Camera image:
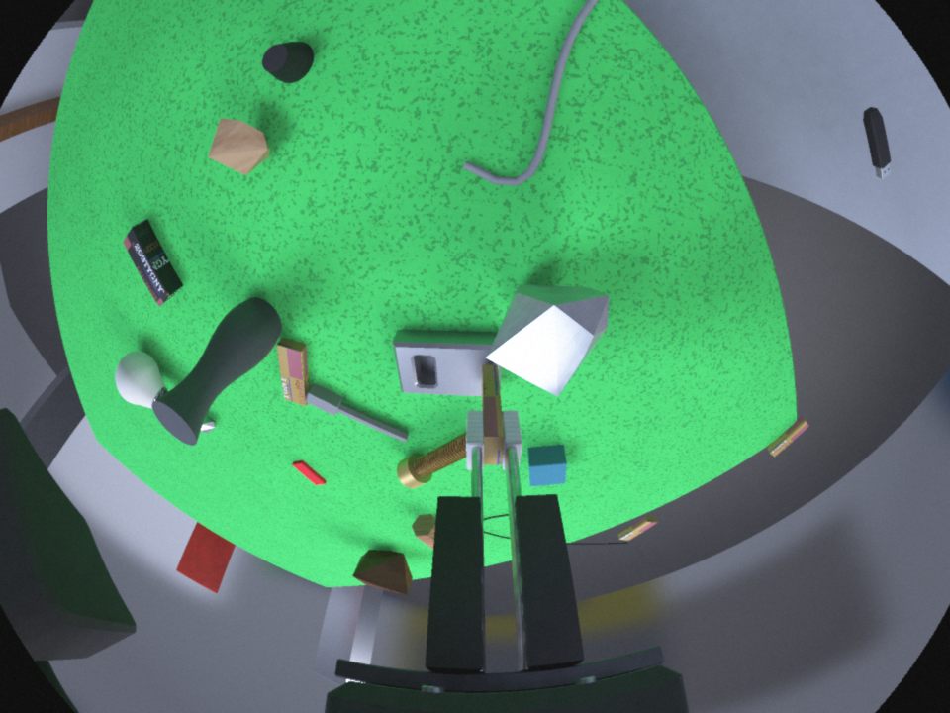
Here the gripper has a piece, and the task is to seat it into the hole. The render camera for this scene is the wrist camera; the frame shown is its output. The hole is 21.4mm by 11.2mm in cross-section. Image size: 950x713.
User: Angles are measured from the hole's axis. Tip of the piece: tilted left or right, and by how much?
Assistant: Left by 2°
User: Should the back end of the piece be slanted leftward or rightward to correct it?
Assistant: It should be slanted leftward.
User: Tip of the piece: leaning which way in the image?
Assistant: Left
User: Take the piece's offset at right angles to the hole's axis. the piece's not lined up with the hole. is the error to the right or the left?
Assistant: to the right
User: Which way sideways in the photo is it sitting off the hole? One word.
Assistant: right
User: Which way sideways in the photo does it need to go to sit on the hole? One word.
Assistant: left
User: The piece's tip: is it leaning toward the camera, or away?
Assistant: away
